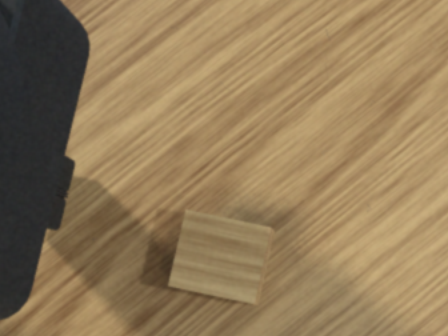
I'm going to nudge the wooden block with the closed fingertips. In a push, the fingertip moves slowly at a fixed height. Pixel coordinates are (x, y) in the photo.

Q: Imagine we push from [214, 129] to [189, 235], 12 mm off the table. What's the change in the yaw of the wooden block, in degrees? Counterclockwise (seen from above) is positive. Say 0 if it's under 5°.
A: 41
